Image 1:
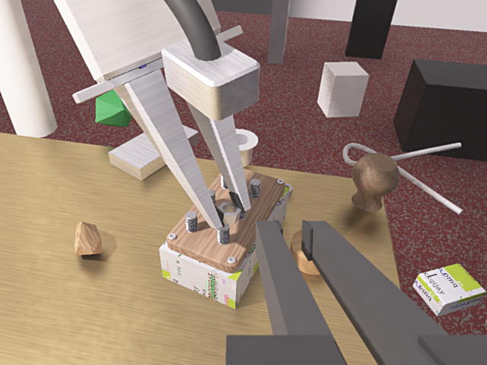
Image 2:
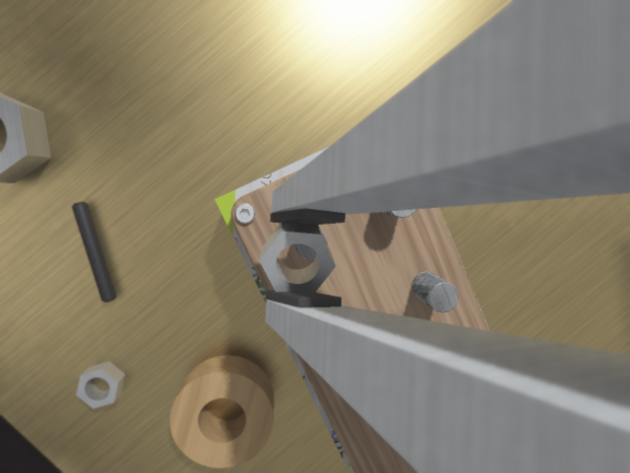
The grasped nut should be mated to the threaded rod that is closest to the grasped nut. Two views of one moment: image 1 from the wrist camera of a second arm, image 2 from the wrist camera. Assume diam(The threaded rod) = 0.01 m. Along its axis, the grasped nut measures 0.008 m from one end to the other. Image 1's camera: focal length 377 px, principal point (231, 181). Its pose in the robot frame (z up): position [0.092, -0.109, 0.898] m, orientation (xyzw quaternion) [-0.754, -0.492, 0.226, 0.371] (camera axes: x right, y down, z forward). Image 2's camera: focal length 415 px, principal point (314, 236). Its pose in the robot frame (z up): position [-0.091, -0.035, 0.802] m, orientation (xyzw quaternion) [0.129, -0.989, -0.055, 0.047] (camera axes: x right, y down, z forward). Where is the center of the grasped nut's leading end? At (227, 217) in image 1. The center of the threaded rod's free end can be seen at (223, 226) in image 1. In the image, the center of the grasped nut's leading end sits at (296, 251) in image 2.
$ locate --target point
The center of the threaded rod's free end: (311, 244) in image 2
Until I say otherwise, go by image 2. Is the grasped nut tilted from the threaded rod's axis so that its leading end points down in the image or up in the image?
up
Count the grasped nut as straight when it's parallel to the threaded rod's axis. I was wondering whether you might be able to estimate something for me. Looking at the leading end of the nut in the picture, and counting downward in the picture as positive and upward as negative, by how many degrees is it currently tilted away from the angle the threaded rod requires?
-13°
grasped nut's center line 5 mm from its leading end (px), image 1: (228, 212)
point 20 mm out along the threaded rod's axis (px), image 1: (223, 208)
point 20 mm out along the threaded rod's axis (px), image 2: (317, 255)
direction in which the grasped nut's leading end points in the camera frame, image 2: [-0.07, -0.34, 0.94]
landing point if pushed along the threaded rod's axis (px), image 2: (295, 243)
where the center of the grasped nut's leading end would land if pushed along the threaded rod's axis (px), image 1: (227, 230)
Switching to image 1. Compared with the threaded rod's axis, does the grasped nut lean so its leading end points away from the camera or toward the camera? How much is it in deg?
8 degrees toward
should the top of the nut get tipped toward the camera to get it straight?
yes
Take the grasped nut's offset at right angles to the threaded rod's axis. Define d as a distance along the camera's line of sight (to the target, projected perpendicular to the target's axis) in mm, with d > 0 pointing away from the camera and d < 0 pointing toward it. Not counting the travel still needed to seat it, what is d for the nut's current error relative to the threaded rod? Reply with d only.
-3.8
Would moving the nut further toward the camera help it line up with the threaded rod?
No
